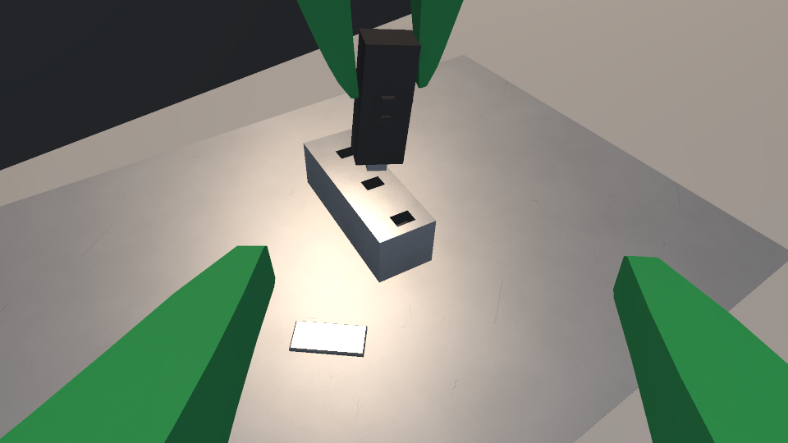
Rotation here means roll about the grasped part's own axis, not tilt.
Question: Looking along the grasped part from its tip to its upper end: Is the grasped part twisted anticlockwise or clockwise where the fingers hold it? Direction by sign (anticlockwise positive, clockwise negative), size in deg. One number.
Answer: 0

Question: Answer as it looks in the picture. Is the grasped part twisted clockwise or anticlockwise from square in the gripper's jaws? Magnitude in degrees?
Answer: 0°
